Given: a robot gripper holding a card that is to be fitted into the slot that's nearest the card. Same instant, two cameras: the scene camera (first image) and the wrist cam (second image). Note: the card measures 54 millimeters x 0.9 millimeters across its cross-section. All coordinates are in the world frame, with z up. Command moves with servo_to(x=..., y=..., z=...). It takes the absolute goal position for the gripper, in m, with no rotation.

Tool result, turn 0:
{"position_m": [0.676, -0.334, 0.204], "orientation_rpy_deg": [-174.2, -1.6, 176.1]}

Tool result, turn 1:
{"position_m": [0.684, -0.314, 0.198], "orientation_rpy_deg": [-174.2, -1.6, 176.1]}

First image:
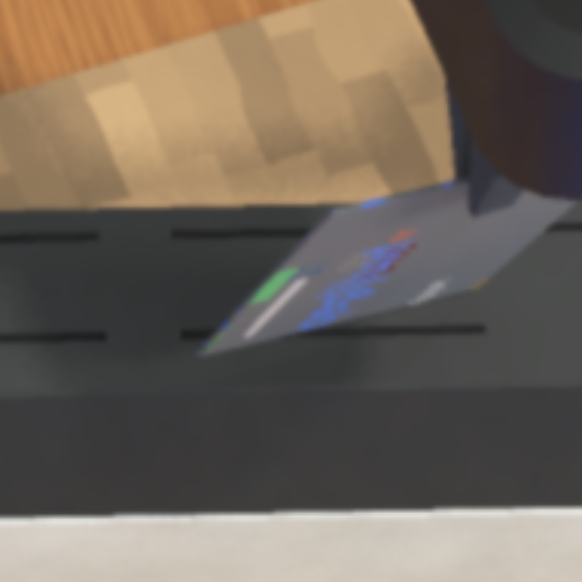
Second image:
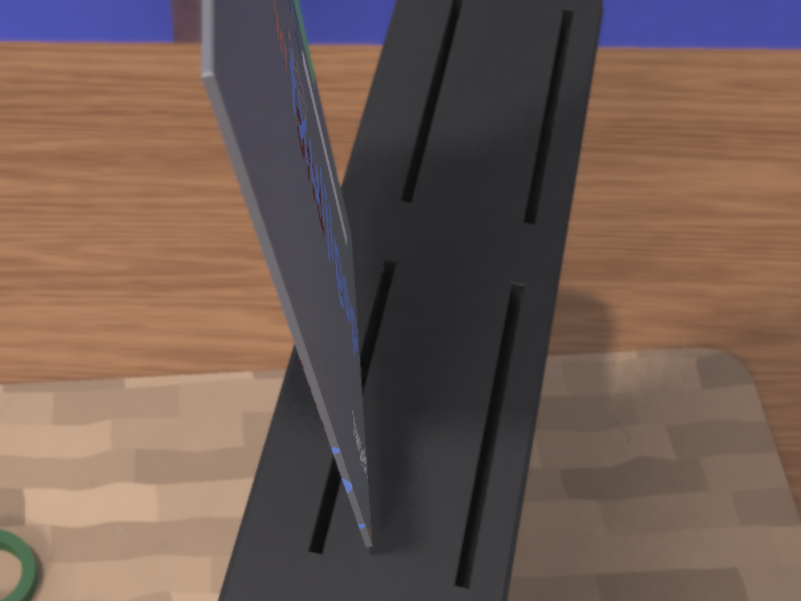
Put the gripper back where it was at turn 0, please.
servo_to(x=0.676, y=-0.334, z=0.204)

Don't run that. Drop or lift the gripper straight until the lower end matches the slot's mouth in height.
servo_to(x=0.684, y=-0.314, z=0.194)
